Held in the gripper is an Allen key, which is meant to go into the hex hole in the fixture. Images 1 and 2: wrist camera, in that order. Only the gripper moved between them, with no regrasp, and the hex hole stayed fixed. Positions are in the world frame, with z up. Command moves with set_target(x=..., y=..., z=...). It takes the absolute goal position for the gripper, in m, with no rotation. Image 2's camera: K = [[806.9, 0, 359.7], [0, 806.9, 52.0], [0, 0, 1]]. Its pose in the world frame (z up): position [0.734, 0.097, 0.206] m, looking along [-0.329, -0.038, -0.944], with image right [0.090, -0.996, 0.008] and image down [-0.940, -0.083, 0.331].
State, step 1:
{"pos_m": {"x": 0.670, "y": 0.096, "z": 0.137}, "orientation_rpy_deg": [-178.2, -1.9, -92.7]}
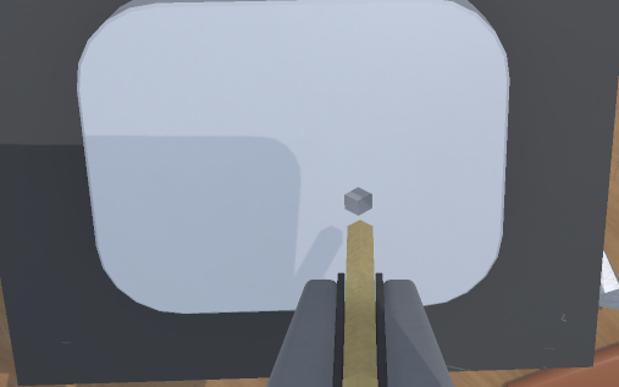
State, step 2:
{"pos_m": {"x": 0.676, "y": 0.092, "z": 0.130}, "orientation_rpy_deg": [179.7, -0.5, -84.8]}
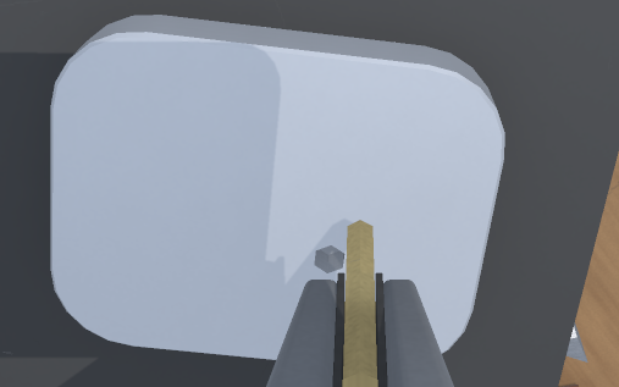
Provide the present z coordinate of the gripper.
0.130 m

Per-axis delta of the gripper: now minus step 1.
{"x": 0.006, "y": -0.004, "z": -0.007}

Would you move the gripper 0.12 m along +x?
set_target(x=0.796, y=0.092, z=0.130)
